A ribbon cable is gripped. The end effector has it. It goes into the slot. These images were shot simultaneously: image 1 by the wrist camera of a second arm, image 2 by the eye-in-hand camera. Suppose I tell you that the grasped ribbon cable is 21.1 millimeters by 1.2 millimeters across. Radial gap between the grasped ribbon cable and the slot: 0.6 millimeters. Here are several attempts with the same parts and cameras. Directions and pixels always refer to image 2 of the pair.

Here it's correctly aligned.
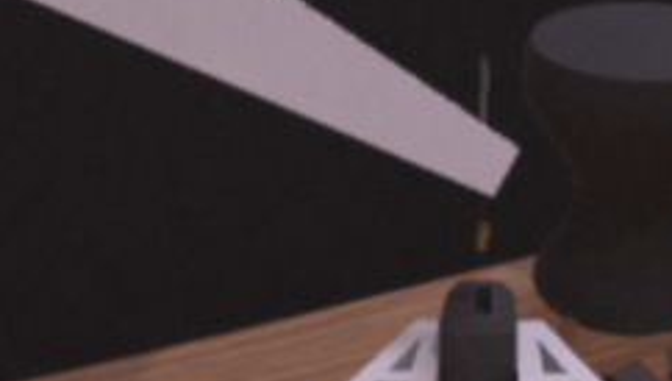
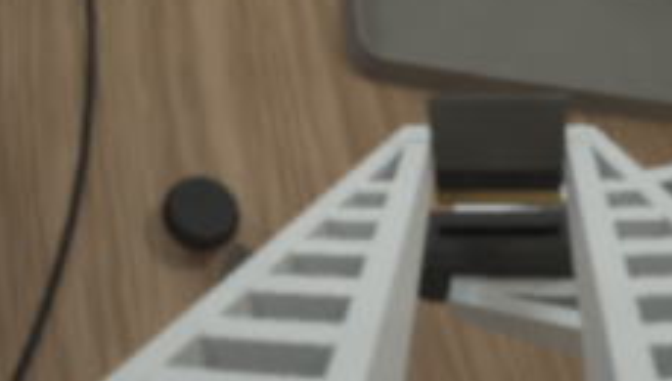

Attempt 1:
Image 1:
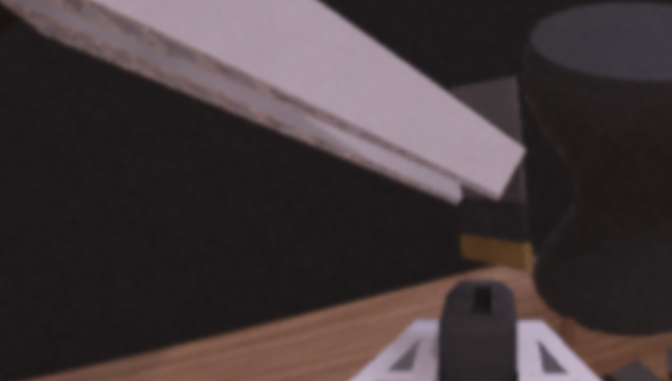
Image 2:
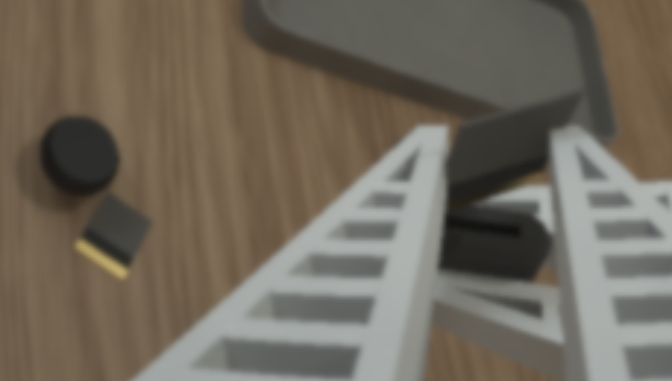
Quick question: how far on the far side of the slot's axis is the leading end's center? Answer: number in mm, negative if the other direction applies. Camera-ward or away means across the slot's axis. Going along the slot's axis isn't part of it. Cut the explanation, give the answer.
+2.7

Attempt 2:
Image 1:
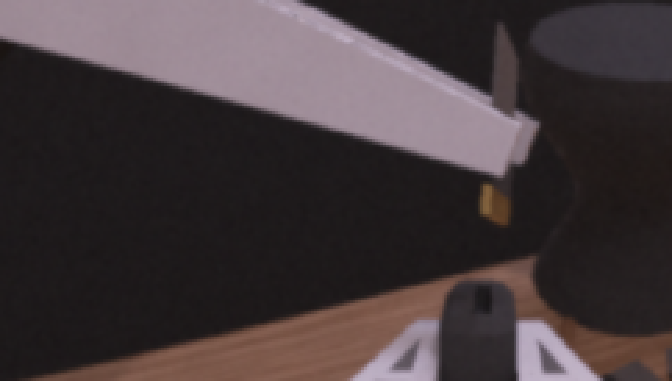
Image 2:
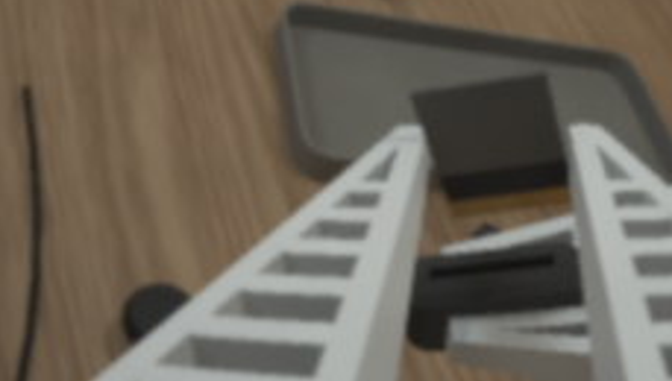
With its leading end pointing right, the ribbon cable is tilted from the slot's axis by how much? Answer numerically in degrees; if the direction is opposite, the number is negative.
+11
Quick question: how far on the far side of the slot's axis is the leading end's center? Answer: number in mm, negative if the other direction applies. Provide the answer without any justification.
+2.4

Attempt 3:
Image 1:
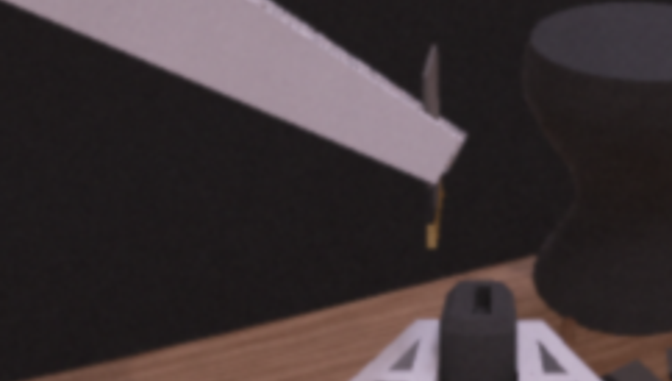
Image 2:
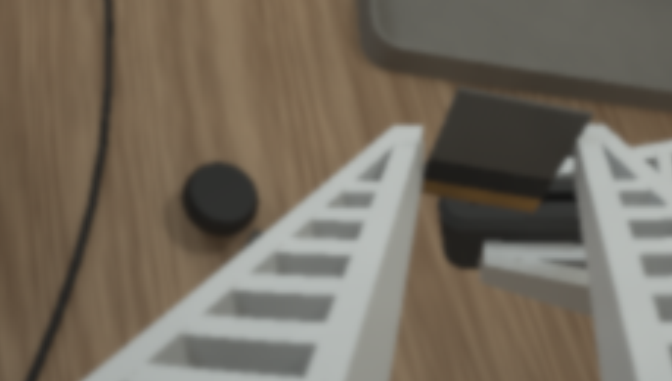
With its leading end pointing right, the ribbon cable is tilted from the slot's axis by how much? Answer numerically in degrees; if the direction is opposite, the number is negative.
-18
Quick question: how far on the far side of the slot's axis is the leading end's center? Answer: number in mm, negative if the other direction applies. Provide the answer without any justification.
-8.1
